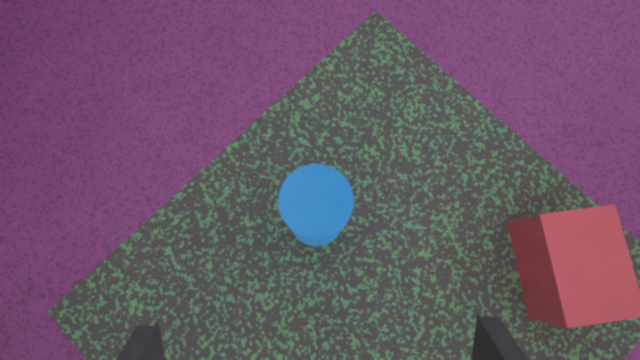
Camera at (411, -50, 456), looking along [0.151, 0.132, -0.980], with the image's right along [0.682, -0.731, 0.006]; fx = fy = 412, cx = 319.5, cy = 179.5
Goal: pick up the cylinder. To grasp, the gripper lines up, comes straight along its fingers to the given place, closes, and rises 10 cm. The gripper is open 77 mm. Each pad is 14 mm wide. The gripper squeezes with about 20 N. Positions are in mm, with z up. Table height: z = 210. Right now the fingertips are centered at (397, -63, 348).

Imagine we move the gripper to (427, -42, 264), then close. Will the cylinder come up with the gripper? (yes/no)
yes

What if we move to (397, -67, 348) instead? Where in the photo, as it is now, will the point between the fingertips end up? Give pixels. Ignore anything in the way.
(330, 353)

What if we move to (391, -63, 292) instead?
(307, 328)

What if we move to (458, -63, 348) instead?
(472, 167)

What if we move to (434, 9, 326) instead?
(237, 92)

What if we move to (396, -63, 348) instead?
(314, 346)

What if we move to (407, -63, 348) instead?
(345, 311)

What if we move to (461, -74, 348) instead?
(511, 185)

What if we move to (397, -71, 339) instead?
(341, 357)
